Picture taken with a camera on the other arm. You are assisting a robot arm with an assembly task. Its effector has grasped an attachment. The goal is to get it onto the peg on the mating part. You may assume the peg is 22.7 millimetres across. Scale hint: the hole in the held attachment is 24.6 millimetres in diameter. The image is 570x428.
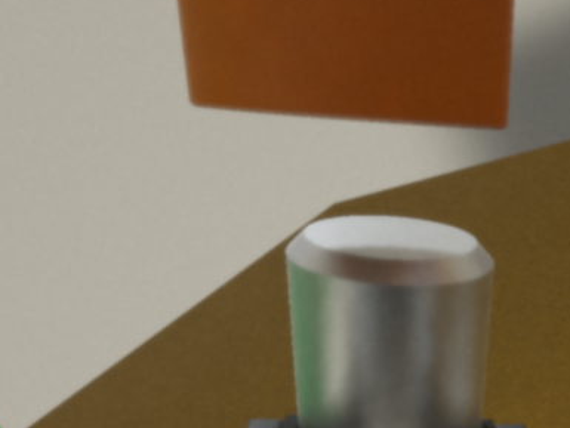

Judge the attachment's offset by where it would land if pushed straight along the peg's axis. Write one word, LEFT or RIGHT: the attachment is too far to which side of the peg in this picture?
LEFT
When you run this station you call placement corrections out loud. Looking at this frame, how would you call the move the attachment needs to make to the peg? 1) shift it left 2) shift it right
2
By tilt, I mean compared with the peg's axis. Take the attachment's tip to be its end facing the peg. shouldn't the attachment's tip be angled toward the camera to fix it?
no
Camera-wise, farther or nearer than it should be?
Nearer
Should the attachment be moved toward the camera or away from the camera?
away from the camera
